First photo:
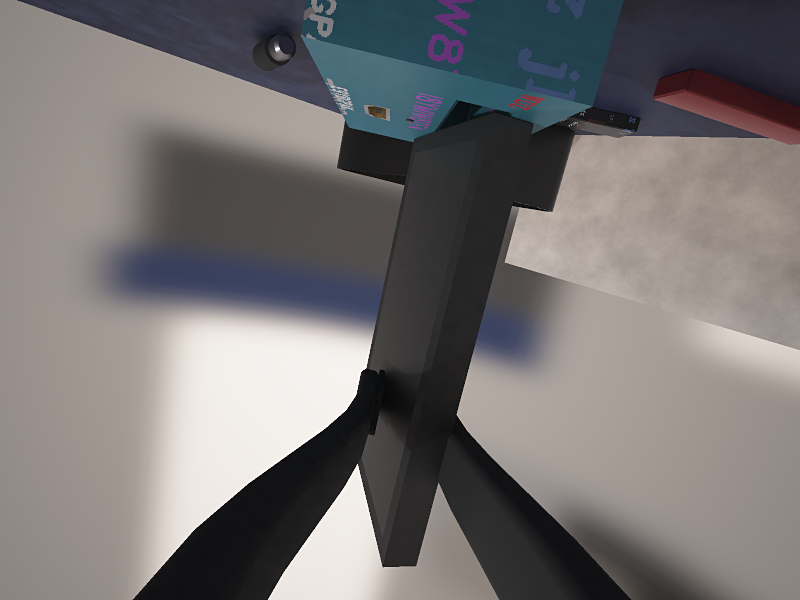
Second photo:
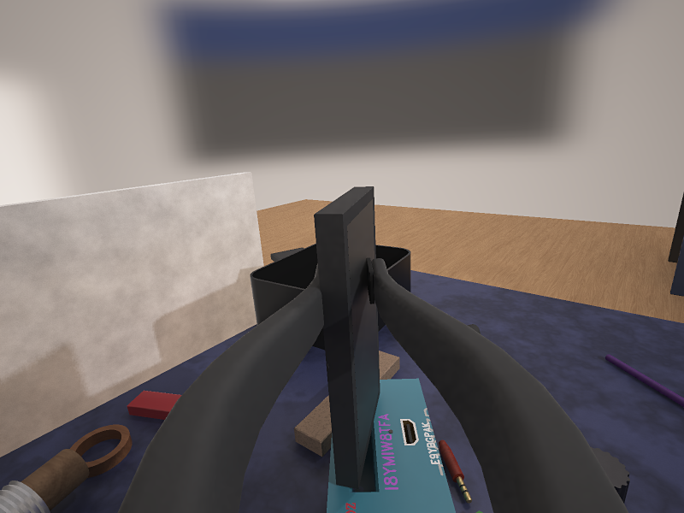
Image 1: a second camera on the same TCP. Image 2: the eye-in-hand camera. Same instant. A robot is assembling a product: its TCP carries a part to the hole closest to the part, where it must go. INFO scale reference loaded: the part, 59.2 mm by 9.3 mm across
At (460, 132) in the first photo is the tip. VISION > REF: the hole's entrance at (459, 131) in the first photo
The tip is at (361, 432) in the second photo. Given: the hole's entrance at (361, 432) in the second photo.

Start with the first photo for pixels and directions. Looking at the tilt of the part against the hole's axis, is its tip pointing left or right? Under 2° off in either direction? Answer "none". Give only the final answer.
none
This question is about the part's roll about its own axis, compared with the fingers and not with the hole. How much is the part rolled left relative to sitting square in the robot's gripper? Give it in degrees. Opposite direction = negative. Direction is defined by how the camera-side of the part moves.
-13.8
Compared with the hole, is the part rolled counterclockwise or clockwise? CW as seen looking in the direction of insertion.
Clockwise
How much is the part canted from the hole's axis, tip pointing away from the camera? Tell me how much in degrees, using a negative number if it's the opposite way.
0.2
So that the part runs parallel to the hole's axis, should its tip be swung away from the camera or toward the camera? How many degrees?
Toward, 0.2°
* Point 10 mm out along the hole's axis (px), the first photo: (451, 169)
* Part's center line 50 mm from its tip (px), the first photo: (419, 307)
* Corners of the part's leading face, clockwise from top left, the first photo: (414, 138), (494, 111), (534, 123), (440, 145)
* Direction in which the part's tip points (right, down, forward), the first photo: [0.21, -0.95, -0.22]
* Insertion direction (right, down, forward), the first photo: [0.21, -0.95, -0.22]
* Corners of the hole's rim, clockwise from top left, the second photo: (351, 391), (369, 391), (376, 489), (351, 490)
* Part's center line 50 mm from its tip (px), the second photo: (356, 341)
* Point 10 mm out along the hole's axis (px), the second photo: (361, 415)
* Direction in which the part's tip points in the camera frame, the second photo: [0.06, 0.95, 0.31]
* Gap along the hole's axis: 0.2 mm
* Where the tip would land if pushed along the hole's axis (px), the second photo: (361, 432)
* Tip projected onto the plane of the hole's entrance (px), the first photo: (460, 131)
